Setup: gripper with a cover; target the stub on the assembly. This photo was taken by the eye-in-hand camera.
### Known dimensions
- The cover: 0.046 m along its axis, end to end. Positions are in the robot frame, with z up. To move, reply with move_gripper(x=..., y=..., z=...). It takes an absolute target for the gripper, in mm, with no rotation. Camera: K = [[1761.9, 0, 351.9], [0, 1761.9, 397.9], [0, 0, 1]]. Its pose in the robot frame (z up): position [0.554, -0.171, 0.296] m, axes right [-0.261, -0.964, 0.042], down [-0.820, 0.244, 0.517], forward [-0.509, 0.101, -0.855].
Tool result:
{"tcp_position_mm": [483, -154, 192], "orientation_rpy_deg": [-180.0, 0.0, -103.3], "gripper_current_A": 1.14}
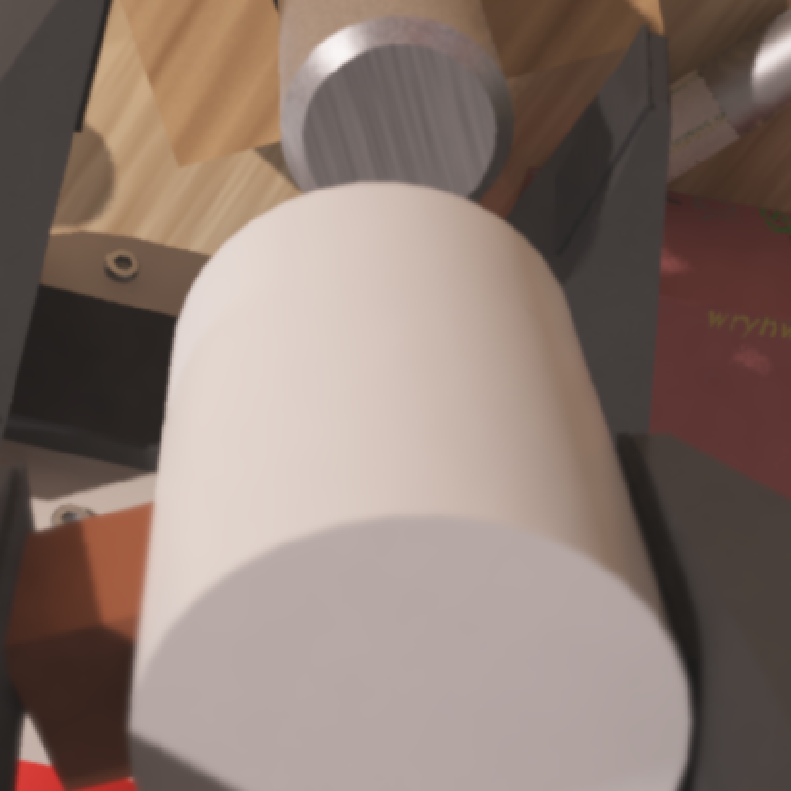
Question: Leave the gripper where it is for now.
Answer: move_gripper(x=483, y=-154, z=192)
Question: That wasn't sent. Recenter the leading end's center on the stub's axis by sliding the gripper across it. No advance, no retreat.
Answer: move_gripper(x=487, y=-159, z=192)
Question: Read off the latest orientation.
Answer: [-180.0, 0.0, -103.3]
